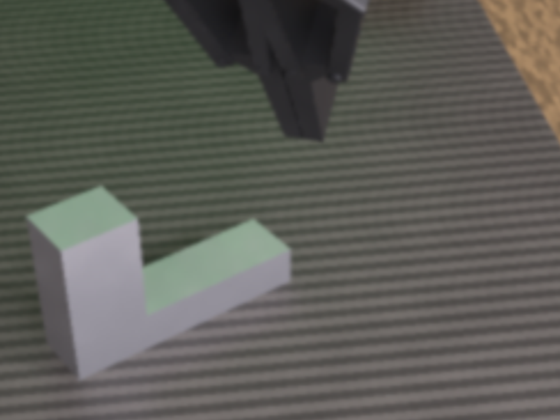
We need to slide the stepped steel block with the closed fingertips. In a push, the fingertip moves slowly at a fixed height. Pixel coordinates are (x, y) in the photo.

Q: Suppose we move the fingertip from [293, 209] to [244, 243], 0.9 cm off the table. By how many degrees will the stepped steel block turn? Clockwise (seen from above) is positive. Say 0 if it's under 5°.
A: 0
